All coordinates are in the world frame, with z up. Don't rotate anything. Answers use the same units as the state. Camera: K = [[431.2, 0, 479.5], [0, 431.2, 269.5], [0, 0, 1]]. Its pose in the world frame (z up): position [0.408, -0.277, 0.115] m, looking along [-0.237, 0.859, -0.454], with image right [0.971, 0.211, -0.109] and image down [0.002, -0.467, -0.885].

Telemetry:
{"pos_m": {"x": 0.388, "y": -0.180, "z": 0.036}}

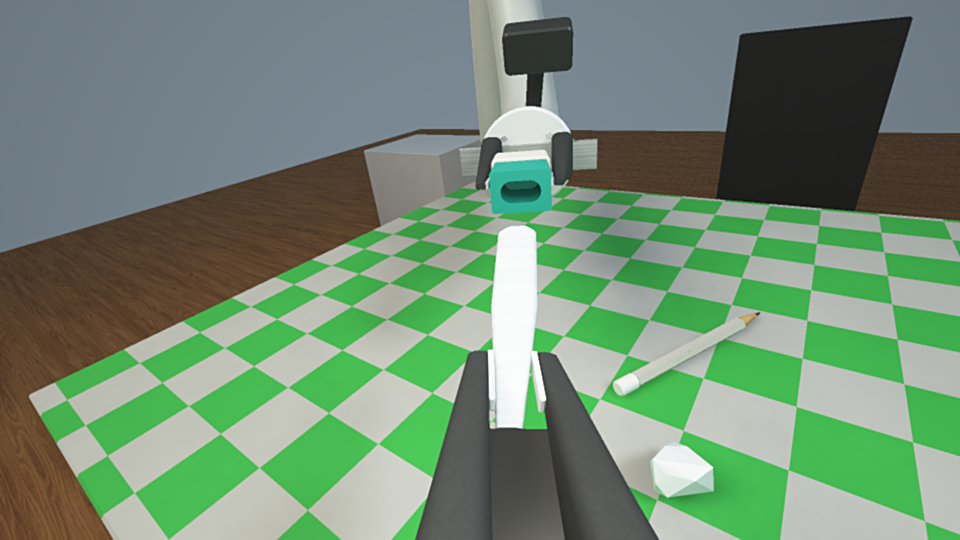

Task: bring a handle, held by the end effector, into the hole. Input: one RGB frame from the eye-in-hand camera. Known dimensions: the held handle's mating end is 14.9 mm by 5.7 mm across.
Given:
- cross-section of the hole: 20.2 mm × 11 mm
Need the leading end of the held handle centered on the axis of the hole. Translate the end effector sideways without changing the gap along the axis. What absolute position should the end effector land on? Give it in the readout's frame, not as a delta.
{"x": 0.389, "y": -0.179, "z": 0.042}
